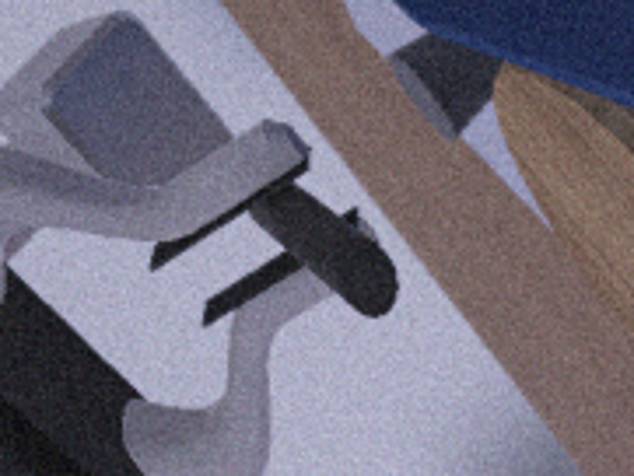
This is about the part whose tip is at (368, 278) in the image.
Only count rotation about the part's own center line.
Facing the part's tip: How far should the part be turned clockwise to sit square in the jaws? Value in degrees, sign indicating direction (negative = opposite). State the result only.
-16
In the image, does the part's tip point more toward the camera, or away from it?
toward
